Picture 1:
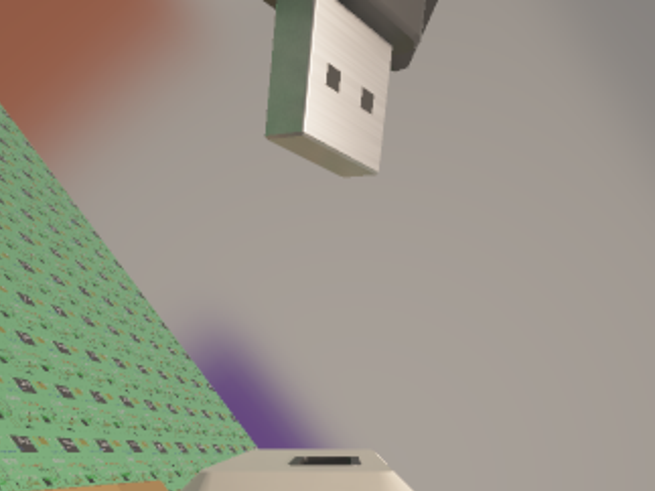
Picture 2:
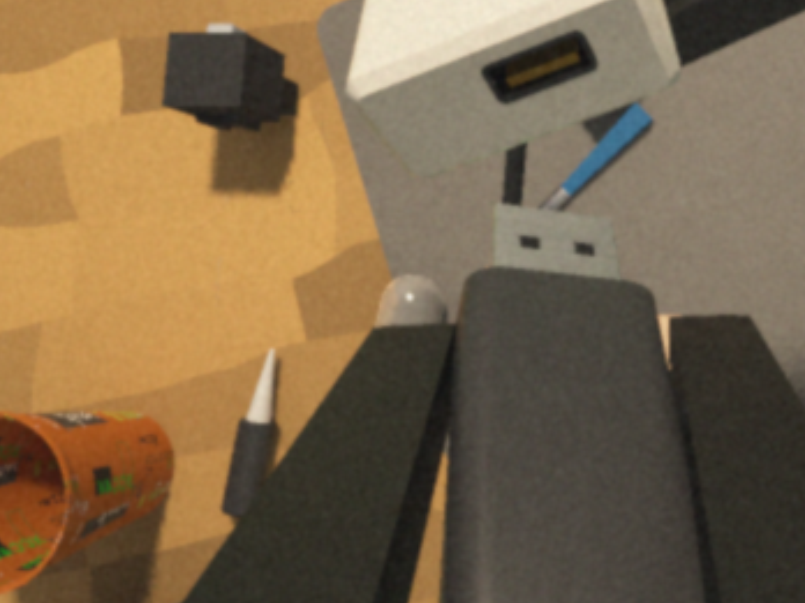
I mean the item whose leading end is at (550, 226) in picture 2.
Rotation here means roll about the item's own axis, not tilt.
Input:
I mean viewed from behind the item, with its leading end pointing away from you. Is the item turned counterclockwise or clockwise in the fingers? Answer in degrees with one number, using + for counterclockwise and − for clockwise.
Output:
-15
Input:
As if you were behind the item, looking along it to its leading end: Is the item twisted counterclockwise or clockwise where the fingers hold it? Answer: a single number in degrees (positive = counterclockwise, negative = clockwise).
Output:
-15
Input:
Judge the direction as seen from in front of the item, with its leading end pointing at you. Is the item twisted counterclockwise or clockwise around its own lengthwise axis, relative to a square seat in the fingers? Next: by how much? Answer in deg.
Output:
counterclockwise, 15 degrees
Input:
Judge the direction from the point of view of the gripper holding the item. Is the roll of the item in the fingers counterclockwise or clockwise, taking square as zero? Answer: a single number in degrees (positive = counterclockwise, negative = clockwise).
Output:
-15
